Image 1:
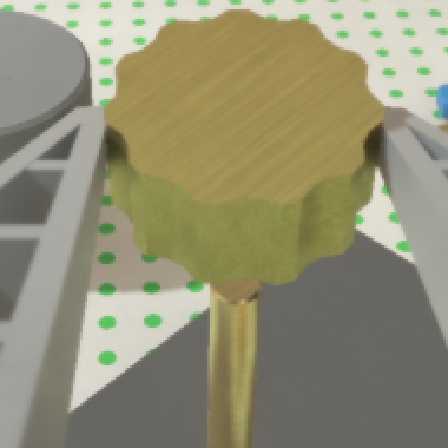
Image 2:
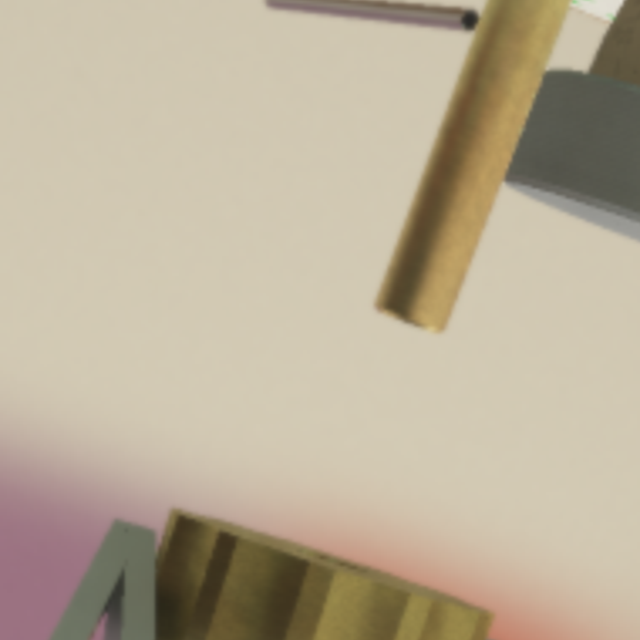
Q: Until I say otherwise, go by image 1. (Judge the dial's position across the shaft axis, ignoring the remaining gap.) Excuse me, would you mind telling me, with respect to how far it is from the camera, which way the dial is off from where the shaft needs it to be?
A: Too near the camera

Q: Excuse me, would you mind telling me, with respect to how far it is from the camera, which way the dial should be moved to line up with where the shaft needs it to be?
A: Farther from the camera

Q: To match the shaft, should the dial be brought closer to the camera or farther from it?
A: Farther

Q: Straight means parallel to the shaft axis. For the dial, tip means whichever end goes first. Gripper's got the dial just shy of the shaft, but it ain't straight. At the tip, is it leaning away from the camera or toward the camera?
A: Away

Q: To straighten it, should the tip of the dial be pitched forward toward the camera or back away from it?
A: The tip should be pitched forward toward the camera.
